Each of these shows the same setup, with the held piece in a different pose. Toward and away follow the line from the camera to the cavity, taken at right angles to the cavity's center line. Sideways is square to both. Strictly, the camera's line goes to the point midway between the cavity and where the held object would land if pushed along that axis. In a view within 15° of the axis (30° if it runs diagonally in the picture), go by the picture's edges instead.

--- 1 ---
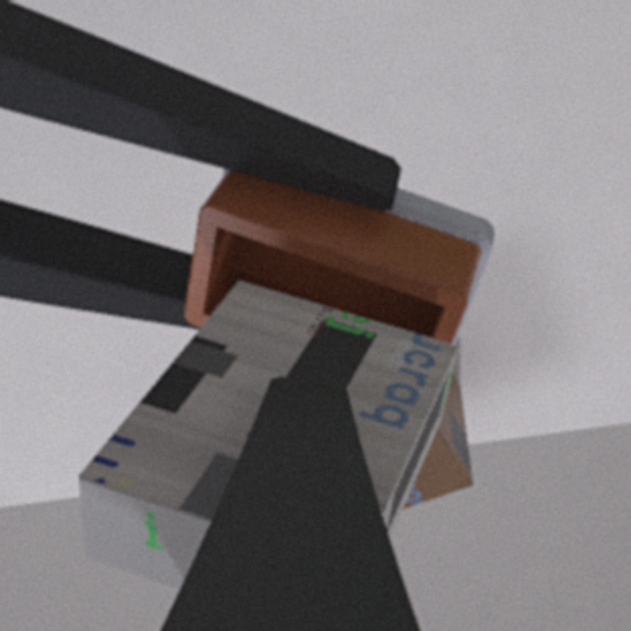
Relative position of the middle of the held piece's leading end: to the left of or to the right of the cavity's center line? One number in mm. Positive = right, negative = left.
5.9

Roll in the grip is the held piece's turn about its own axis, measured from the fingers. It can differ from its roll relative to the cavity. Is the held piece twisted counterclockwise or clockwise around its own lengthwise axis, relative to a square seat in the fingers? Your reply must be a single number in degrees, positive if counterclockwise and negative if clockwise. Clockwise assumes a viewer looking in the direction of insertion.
0.0

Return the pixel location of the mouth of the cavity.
x=320, y=310

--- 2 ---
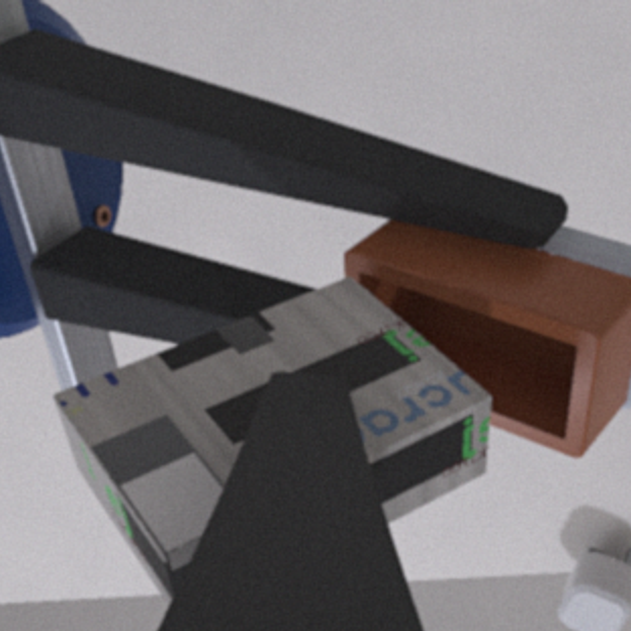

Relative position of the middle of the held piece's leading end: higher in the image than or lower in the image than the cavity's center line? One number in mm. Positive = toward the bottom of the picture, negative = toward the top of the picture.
-2.8

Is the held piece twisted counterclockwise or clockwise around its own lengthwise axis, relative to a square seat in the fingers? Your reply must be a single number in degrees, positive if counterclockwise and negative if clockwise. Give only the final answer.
3.8

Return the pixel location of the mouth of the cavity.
x=460, y=354

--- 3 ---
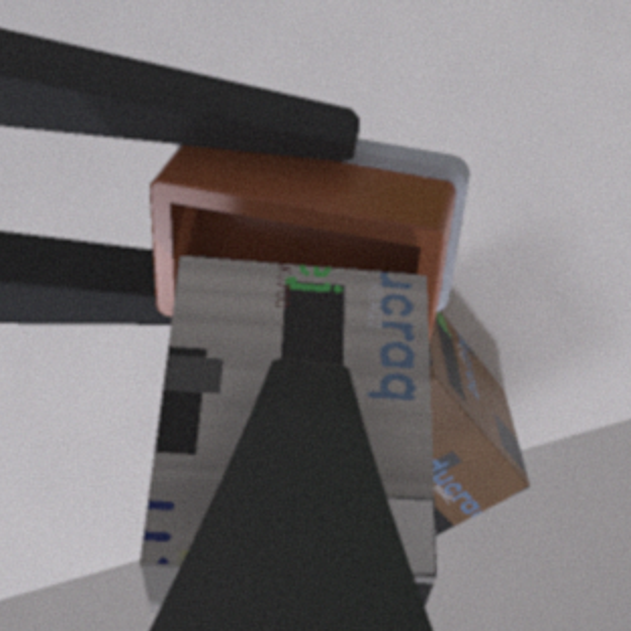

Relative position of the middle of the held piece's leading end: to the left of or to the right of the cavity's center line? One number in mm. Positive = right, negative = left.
2.8

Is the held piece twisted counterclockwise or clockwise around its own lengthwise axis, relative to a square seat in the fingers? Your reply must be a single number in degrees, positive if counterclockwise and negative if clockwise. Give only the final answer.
1.7

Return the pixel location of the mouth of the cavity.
x=292, y=275

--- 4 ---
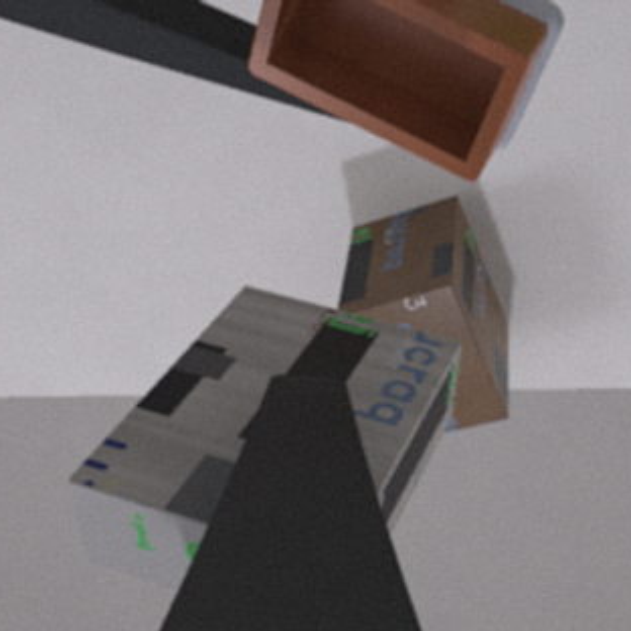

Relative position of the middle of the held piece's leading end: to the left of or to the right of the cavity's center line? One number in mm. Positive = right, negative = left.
7.3

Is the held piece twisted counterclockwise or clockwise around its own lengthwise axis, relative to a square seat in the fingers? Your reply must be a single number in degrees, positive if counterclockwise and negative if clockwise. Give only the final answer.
4.5

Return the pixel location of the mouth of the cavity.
x=381, y=65

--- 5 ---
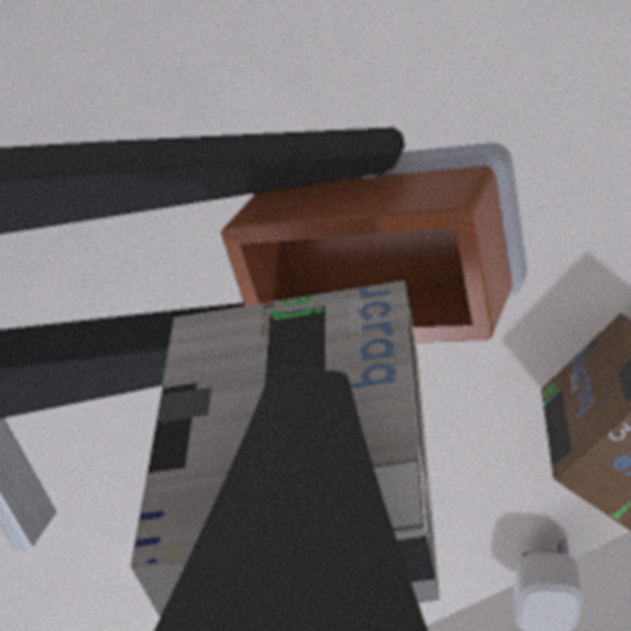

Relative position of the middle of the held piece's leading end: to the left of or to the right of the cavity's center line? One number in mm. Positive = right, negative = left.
-2.9

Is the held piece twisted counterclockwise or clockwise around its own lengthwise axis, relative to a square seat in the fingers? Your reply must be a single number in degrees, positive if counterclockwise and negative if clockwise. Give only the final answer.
17.8

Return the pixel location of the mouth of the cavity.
x=355, y=284

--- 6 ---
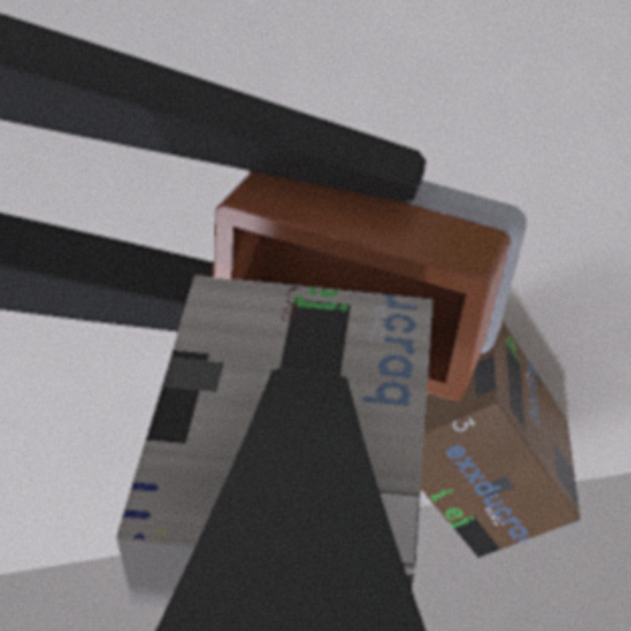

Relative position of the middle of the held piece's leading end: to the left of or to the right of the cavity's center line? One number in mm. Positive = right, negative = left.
-2.3

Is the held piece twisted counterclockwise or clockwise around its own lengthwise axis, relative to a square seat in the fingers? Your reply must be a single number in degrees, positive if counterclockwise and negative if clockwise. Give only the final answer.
3.7

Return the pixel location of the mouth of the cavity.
x=341, y=306

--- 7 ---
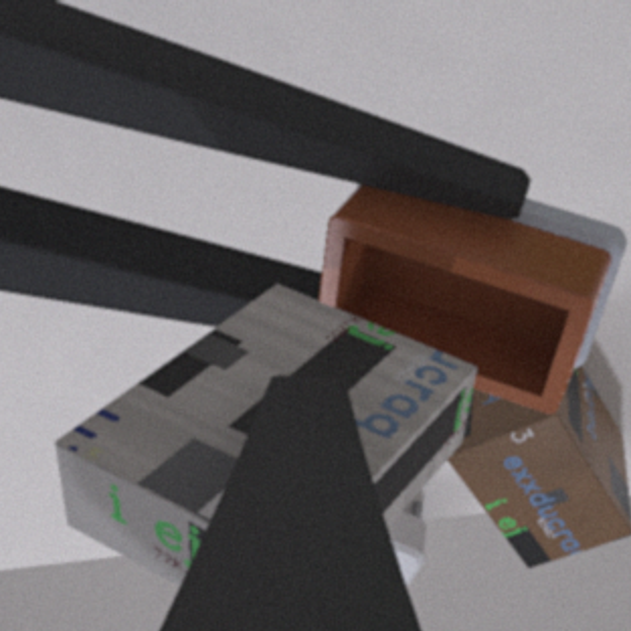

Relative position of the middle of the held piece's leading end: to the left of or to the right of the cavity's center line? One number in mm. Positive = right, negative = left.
-6.3

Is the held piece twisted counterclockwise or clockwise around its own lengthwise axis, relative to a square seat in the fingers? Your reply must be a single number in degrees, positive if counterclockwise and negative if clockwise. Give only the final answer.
2.4

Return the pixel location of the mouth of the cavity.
x=445, y=318

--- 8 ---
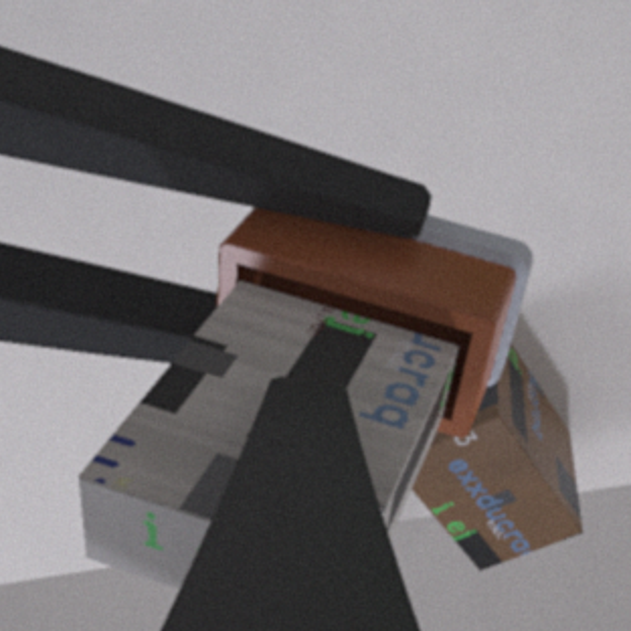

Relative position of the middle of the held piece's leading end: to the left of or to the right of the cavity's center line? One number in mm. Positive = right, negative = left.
0.0

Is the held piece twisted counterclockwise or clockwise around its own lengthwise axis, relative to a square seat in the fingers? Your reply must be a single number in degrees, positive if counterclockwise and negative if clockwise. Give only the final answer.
0.0

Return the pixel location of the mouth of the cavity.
x=346, y=344
